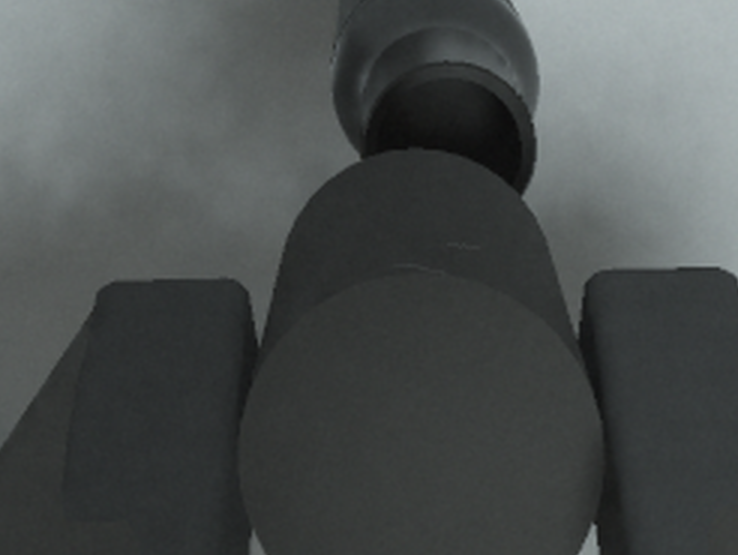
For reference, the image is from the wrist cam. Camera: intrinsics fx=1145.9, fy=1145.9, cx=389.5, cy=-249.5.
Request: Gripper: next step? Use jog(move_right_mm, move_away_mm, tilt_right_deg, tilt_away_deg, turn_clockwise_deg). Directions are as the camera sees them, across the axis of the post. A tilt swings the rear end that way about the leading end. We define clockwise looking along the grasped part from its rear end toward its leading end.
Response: jog(3.8, -0.7, 2, 1, 0)
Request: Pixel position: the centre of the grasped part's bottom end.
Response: (416,285)
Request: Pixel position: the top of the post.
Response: (449,150)
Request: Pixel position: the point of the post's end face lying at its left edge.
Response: (361,163)
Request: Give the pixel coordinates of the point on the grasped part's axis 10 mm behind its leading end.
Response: (418,365)
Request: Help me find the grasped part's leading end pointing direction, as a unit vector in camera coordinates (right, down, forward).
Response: [0.01, 0.01, 1.00]
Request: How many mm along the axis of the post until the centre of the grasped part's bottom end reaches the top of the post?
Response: 21.9 mm
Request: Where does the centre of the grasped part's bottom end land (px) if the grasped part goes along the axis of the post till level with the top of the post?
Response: (405,164)
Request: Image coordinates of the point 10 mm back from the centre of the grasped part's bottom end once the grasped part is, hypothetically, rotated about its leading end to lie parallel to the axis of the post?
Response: (423,368)
